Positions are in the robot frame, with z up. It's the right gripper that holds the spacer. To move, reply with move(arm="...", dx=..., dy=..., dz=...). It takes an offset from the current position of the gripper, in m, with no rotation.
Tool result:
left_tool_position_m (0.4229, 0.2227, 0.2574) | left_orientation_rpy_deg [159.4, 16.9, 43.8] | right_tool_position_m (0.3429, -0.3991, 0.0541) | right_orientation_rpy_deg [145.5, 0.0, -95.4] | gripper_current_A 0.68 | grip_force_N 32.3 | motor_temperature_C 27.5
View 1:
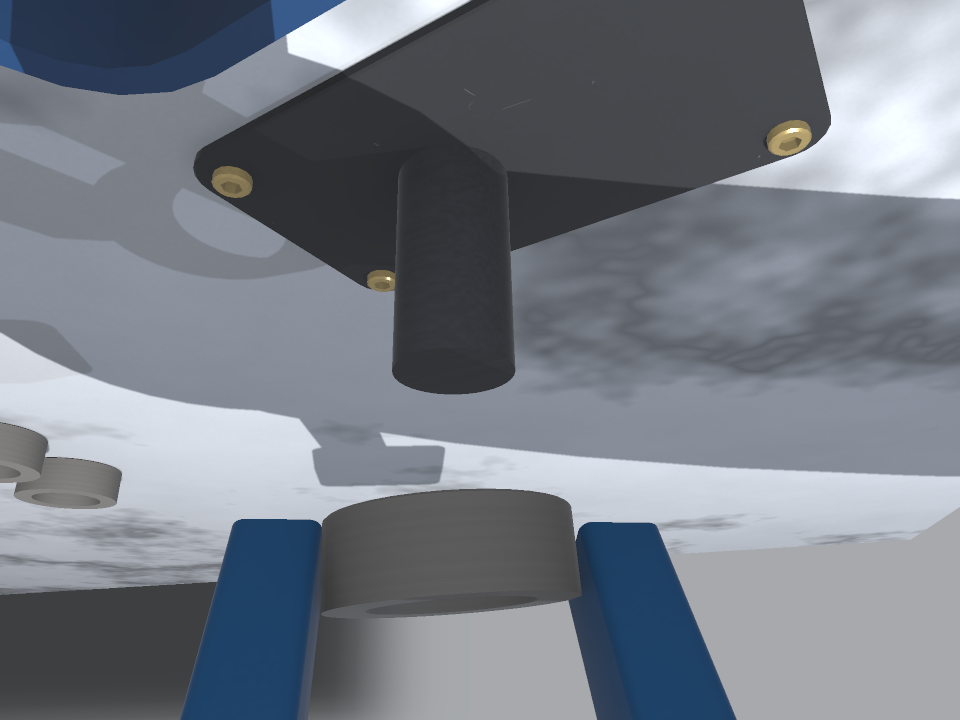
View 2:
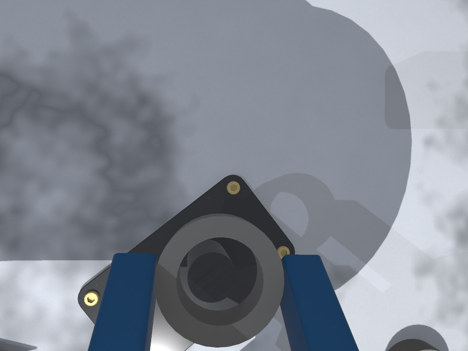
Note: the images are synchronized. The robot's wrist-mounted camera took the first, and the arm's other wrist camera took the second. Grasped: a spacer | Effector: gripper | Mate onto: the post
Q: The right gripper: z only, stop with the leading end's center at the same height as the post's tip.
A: move(arm="right", dx=0.0000, dy=0.0000, dz=-0.0175)
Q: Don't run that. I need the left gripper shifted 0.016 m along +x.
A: move(arm="left", dx=0.0160, dy=0.0000, dz=0.0000)
